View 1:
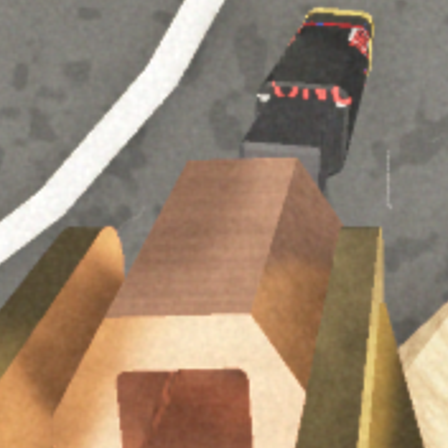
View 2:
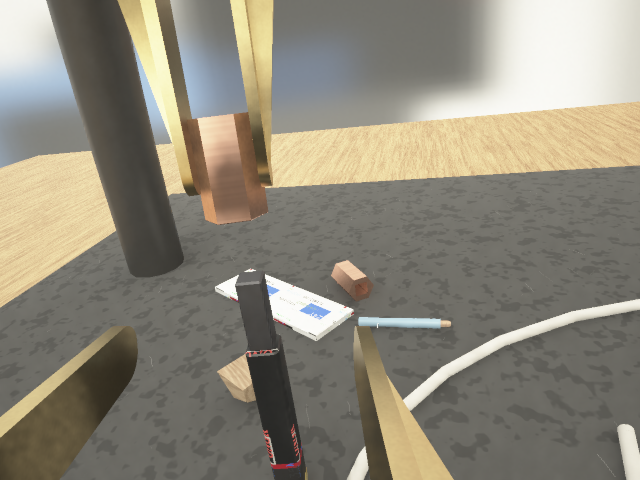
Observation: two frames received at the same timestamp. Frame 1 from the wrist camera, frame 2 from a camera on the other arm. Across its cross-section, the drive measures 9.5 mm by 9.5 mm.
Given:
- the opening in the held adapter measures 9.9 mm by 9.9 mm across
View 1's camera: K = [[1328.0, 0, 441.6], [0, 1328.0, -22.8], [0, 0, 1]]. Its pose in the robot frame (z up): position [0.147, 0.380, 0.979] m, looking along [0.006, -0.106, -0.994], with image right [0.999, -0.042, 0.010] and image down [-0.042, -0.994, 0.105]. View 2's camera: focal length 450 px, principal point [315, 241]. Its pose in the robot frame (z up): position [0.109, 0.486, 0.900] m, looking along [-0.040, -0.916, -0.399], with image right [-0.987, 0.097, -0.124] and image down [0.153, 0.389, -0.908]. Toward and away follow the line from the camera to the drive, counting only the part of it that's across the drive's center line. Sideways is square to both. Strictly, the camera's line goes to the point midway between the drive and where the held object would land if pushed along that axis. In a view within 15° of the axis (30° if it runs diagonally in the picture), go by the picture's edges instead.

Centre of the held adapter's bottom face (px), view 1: [249, 246]
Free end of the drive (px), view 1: [276, 185]
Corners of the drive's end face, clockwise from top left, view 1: [244, 148], [313, 154], [308, 221], [239, 216]
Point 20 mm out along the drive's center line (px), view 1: [254, 236]
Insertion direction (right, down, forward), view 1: [-0.01, -0.11, 0.99]
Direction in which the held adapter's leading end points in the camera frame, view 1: [0.00, -0.22, 0.98]
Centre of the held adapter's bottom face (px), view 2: [237, 216]
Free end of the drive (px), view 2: [249, 276]
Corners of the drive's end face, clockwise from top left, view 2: [240, 272], [262, 270], [258, 280], [236, 283]
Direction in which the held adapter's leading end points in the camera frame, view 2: [0.12, 0.95, 0.29]
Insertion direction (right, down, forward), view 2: [0.12, 0.91, 0.40]
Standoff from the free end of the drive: 23 mm
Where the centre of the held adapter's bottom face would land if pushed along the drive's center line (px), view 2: [249, 276]
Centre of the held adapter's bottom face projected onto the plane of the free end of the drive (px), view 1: [275, 184]

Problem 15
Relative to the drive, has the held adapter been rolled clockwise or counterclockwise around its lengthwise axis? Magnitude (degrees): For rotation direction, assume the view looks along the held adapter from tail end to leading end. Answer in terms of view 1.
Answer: 7 degrees counterclockwise

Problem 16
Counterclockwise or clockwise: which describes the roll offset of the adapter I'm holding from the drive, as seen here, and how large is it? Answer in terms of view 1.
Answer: Counterclockwise, 7°.

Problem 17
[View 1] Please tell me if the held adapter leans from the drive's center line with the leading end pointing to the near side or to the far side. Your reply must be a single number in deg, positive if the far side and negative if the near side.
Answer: -6
